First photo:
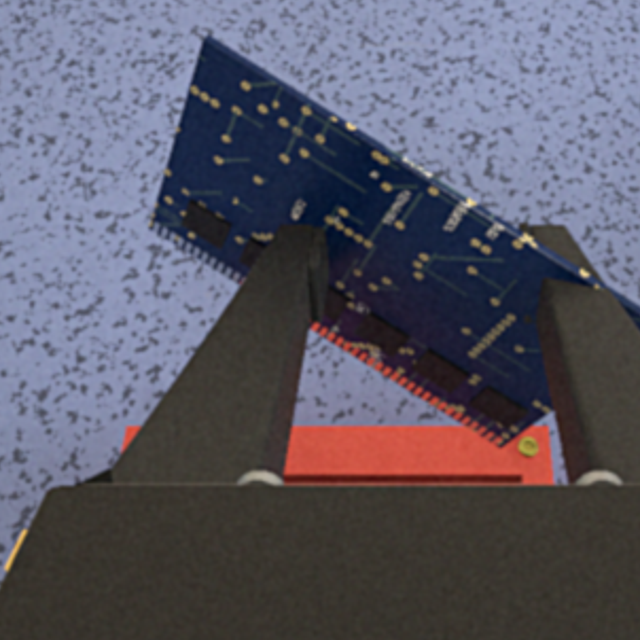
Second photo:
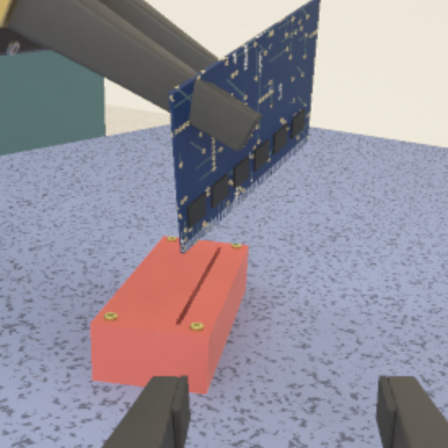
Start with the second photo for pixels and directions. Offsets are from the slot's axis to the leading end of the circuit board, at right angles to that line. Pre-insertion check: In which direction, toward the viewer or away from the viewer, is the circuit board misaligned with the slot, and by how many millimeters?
Toward the viewer, 2.8 mm
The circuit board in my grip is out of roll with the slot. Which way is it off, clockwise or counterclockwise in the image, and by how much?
Clockwise, by 24°.
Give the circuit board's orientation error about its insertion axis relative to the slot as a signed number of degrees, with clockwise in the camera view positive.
24°
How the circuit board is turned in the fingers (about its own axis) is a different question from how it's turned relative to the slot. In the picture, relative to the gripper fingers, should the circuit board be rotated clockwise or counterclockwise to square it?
It should be rotated counterclockwise.
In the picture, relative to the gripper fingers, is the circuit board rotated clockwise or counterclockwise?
It's rotated clockwise.
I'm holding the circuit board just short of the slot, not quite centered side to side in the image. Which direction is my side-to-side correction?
Leftward.
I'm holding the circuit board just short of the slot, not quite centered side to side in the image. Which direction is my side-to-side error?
Rightward.
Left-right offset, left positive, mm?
-17.8 mm
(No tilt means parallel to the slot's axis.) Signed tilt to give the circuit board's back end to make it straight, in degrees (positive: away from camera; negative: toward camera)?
+22°
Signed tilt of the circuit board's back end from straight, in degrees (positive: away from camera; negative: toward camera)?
-22°
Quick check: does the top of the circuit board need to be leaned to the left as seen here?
No.
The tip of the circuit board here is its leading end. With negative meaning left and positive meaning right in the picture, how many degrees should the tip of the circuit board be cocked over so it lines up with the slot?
-3°
